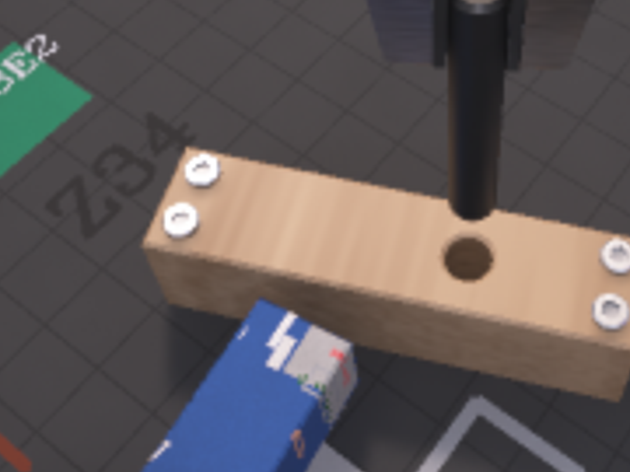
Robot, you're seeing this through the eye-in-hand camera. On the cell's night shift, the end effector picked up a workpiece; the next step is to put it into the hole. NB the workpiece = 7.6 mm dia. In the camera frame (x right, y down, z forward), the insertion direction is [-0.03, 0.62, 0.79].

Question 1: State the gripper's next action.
It's lined up and straight, so guide it straight in.
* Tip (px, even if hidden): (472, 202)
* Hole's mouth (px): (468, 257)
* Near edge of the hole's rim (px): (467, 279)
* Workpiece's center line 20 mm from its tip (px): (474, 133)
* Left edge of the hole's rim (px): (444, 256)
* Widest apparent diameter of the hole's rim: 49 px
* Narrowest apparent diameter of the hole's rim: 44 px
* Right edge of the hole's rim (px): (492, 258)
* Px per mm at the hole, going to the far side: 5.3
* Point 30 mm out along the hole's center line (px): (472, 165)
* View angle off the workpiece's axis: 30 degrees
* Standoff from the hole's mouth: 19 mm
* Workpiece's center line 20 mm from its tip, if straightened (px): (475, 133)
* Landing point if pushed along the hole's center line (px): (469, 257)
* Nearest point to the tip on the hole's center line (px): (471, 202)
